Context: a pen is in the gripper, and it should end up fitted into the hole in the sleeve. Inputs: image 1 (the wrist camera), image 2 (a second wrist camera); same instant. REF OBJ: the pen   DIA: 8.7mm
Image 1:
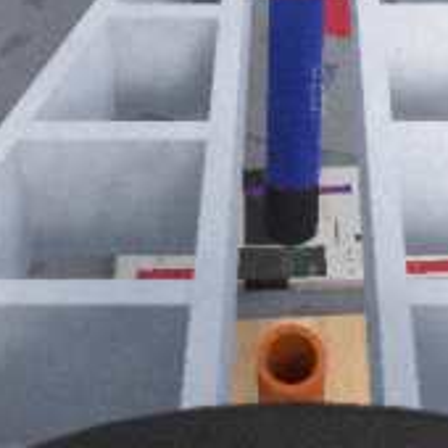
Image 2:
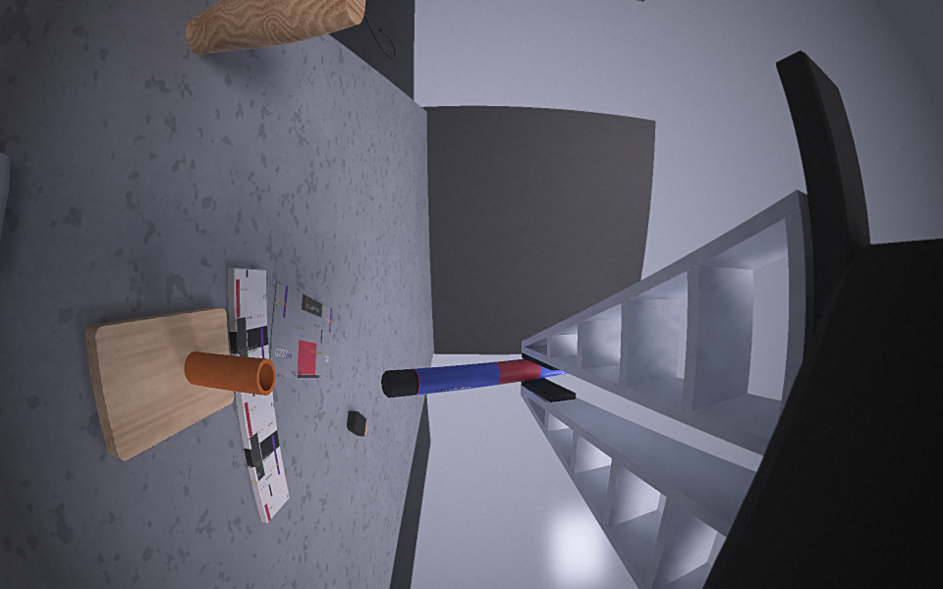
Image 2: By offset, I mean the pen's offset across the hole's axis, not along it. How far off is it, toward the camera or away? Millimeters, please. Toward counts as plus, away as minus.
-1.9 mm
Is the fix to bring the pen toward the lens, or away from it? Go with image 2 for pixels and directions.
Toward the lens, 1.9 mm.
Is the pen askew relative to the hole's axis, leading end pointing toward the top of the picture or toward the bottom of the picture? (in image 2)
down
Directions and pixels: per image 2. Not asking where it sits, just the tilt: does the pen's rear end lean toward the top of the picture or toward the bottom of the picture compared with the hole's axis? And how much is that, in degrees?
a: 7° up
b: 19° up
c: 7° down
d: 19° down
a
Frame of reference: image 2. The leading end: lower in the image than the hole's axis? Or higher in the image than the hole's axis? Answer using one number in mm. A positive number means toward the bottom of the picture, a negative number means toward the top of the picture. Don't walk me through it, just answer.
-0.5
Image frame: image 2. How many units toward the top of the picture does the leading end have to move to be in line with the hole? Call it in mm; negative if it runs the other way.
-0.5
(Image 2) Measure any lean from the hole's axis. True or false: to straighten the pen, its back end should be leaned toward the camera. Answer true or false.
true
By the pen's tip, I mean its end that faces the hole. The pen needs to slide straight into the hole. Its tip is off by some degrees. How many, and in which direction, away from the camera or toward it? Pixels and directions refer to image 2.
33 degrees, toward the camera.
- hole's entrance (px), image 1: (291, 358)
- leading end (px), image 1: (290, 235)
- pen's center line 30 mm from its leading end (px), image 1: (295, 58)
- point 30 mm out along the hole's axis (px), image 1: (291, 281)
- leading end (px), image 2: (384, 384)
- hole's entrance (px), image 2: (266, 377)
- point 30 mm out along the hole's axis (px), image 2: (346, 384)
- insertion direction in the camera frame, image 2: [-1.00, 0.00, 0.01]
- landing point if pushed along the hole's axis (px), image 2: (269, 375)
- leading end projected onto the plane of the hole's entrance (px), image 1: (290, 347)
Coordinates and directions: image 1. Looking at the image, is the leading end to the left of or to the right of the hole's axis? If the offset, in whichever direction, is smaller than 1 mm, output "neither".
neither
